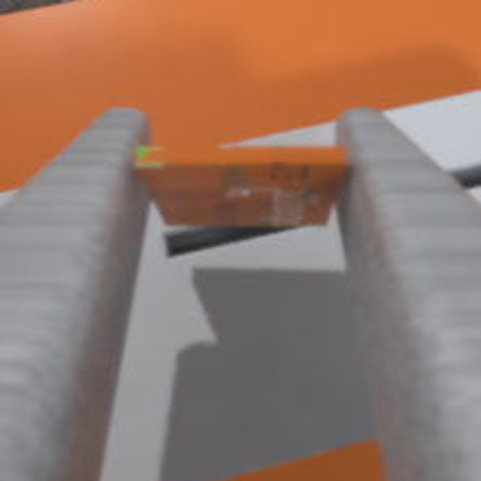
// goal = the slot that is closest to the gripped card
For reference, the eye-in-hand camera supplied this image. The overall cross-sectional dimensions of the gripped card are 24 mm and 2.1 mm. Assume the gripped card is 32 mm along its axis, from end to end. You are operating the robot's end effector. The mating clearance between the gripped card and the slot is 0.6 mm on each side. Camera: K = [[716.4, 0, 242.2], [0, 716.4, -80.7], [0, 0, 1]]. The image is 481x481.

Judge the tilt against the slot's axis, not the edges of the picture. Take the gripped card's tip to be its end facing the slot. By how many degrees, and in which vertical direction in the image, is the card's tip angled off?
2° down
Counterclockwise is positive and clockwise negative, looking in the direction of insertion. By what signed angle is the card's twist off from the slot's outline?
-12°
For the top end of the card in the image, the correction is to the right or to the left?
right
